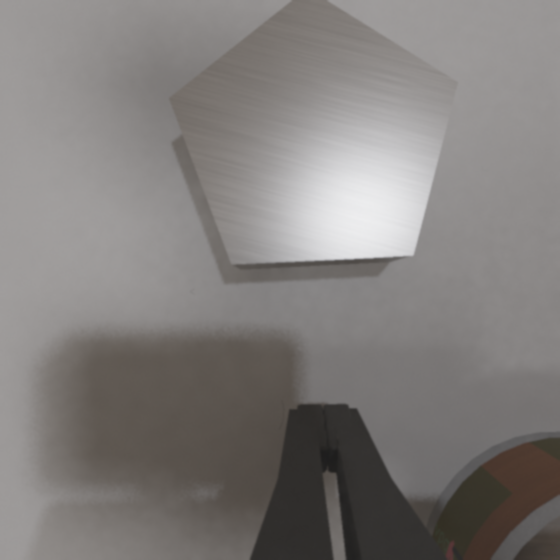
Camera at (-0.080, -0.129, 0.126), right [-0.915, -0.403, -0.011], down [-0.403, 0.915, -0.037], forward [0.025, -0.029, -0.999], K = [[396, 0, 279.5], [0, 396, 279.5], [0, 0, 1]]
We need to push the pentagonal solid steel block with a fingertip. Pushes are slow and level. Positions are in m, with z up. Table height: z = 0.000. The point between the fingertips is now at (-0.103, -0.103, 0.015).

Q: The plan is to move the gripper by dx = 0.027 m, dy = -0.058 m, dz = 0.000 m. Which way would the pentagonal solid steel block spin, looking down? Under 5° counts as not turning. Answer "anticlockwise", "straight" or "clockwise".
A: straight

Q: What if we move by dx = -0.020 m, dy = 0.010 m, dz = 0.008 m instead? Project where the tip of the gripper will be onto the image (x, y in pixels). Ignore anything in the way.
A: (383, 494)

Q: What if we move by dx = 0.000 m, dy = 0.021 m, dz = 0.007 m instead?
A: (293, 498)

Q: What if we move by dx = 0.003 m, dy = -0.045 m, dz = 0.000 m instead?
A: (377, 263)
